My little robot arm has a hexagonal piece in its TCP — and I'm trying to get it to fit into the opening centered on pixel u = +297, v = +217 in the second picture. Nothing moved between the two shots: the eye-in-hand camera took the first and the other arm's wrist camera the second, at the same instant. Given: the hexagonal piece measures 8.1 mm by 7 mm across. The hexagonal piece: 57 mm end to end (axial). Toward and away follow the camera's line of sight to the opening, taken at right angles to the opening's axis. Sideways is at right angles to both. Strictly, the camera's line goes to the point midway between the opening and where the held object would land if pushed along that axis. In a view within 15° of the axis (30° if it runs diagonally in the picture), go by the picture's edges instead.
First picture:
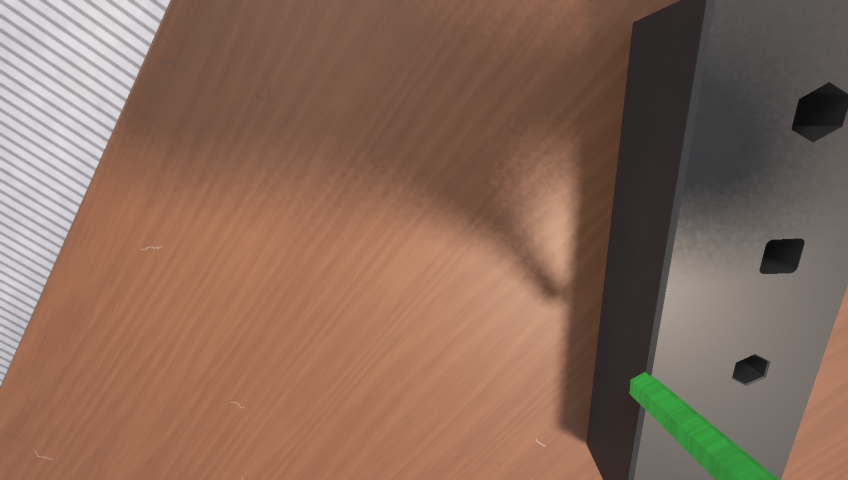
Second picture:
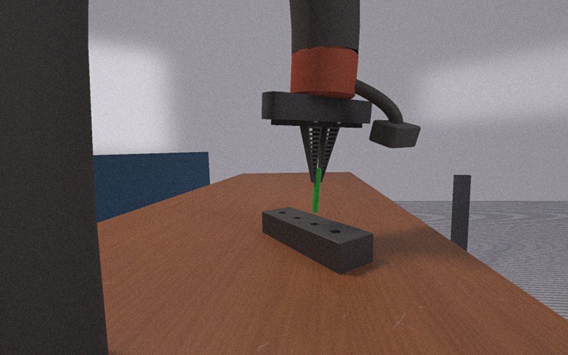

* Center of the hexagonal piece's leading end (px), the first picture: [643, 386]
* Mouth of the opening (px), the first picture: [750, 370]
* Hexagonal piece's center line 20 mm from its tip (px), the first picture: [700, 438]
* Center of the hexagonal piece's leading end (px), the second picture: [315, 211]
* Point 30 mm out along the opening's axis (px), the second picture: [296, 193]
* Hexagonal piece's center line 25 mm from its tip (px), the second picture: [316, 193]
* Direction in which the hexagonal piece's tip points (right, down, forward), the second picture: [-0.03, 0.96, 0.27]
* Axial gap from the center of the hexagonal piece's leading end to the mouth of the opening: 2.8 mm
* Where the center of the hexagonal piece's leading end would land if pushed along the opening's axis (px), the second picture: [315, 213]
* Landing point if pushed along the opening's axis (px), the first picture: [637, 379]
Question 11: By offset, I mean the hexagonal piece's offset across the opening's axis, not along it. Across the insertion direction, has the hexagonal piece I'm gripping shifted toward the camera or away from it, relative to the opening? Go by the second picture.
It has shifted away from the camera.
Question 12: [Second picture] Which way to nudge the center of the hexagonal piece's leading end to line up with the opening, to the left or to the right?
Left
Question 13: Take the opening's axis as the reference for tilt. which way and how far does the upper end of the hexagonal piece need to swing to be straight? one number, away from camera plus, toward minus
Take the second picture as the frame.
+9°
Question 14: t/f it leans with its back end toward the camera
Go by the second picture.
true
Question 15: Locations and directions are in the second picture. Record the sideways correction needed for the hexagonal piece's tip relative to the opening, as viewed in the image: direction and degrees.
Right, 4°
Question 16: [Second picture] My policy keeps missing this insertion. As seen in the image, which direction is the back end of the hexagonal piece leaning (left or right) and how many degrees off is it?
Right, 4 degrees
